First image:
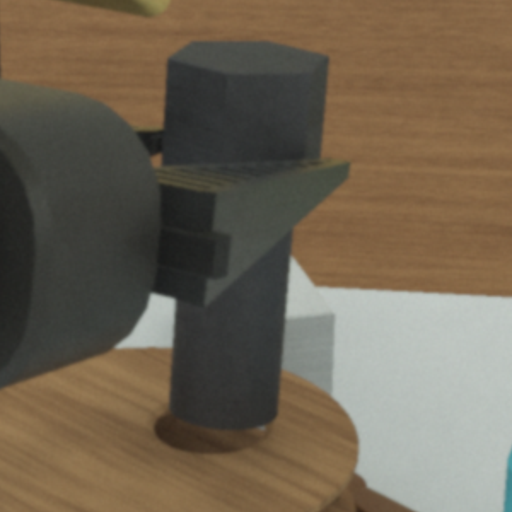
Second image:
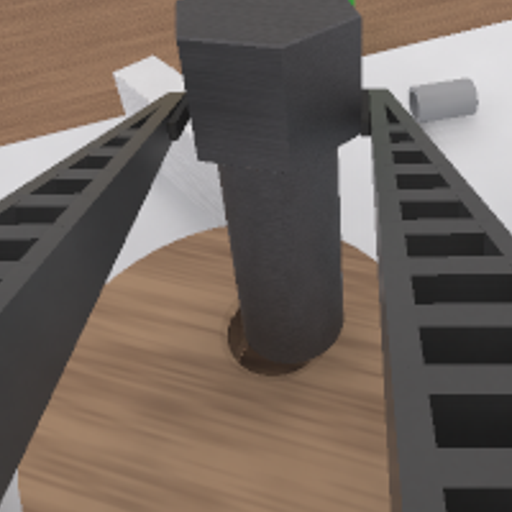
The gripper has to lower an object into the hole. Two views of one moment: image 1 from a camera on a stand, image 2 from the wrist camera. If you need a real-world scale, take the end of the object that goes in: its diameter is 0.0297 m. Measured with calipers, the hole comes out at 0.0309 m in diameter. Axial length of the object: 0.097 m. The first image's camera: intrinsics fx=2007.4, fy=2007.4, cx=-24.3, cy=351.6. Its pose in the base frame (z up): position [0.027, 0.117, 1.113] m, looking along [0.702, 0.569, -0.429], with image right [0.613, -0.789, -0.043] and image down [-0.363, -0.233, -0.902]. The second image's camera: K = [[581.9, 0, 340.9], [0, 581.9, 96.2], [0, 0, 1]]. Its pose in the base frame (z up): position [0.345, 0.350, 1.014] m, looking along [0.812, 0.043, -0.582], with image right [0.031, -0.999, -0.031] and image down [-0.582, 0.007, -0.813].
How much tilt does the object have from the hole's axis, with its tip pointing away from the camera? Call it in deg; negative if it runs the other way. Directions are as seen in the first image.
-5
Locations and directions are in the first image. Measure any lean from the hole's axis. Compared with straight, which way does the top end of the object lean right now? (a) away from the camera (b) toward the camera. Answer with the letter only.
a
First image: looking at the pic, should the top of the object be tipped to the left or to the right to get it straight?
left
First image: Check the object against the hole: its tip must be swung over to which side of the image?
Right
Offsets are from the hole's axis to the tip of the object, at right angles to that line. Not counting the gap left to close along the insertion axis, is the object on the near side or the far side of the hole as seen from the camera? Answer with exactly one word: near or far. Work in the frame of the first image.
near
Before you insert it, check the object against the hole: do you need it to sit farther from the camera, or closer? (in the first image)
Farther
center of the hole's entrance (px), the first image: (209, 424)
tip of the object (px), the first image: (222, 409)
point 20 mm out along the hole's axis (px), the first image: (209, 358)
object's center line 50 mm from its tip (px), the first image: (235, 233)
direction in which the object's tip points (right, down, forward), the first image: [-0.03, 0.94, 0.35]
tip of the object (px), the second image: (293, 318)
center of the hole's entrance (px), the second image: (277, 325)
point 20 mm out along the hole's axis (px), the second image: (271, 284)
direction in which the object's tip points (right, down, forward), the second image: [0.02, 0.87, 0.49]
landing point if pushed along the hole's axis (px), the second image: (295, 333)
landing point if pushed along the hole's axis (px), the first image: (222, 432)
